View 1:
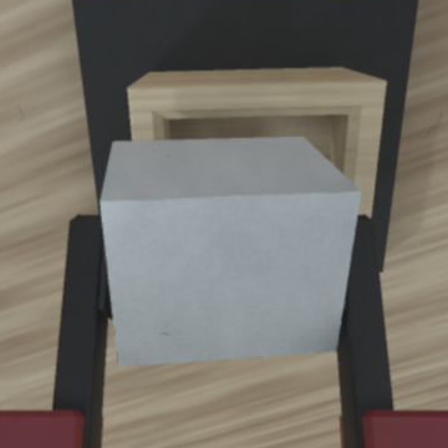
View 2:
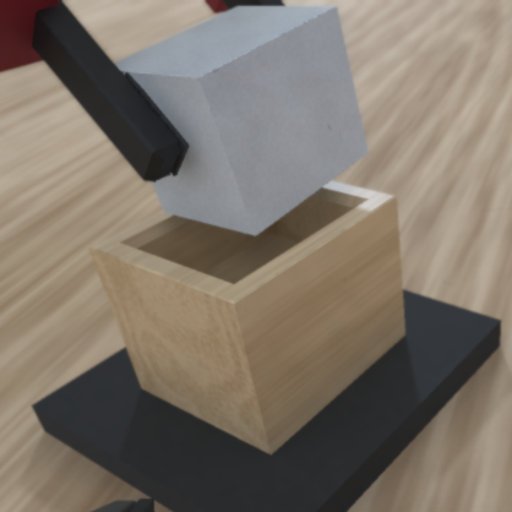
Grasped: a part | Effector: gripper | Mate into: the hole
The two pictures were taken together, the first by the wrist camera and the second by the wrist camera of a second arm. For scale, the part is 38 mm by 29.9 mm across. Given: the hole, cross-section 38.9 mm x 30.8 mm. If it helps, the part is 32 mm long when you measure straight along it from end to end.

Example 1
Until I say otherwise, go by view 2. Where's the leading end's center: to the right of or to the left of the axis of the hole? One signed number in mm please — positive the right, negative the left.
6
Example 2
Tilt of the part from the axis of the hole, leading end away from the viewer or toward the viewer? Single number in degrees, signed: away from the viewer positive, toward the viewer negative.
1
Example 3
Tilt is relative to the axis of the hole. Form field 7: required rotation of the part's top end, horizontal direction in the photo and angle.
Right, 7°
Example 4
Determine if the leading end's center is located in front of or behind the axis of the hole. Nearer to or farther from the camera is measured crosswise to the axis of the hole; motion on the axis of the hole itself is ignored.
behind
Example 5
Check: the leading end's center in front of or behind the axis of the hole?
behind
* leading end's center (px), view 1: [209, 208]
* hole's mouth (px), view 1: [255, 190]
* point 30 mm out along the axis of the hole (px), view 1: [270, 243]
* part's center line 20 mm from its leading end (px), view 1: [222, 251]
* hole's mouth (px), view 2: [248, 220]
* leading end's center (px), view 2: [268, 182]
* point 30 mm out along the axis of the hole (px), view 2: [218, 78]
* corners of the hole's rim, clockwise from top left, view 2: [132, 240], [259, 176], [356, 200], [234, 276]
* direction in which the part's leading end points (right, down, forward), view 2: [0.17, 0.74, 0.65]
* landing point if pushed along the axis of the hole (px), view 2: [271, 200]
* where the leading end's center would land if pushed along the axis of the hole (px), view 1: [209, 202]
